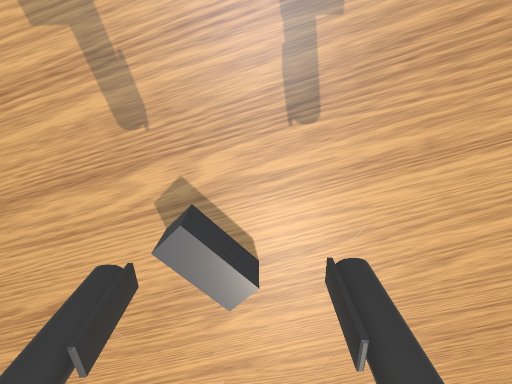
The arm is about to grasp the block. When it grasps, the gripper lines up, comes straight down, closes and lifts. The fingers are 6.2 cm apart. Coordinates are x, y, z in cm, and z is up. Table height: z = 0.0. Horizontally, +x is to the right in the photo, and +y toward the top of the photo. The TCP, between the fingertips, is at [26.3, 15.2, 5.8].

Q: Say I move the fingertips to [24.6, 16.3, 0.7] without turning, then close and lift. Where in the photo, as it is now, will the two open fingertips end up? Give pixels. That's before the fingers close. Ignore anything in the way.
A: [142, 187] and [268, 183]

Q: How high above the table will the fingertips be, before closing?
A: 0.7 cm

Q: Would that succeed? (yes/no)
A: no

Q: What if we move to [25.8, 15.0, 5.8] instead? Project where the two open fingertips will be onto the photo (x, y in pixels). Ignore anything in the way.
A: [123, 279] and [310, 274]

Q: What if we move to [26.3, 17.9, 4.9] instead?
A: [134, 189] and [326, 183]
